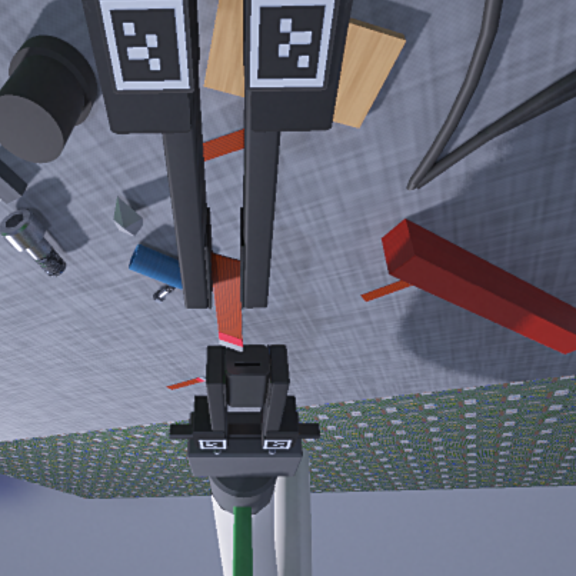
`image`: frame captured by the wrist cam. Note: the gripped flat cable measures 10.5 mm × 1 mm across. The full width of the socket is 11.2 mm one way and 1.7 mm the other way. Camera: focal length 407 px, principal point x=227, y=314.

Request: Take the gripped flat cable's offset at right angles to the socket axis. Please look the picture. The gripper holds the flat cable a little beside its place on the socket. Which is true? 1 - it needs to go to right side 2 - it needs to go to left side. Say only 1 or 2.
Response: 1
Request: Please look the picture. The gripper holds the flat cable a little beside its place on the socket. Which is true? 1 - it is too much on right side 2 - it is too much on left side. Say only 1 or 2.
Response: 2
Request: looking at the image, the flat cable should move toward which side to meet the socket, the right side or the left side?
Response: the right side
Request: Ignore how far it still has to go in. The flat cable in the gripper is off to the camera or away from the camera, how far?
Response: Away from the camera, 3 mm.
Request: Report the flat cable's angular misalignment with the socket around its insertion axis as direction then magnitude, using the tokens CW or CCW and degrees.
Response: CW 23
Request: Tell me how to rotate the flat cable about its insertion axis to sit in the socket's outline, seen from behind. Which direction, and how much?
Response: Counterclockwise, 23 degrees
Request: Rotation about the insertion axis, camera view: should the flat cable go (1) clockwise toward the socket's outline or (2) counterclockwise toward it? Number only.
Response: 2
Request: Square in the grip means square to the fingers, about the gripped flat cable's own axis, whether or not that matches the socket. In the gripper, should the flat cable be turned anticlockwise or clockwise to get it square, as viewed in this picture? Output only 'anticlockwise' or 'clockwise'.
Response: anticlockwise
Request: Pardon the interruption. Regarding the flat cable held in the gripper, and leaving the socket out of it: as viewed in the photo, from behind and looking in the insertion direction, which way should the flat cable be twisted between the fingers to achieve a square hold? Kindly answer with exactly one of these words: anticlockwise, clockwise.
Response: anticlockwise
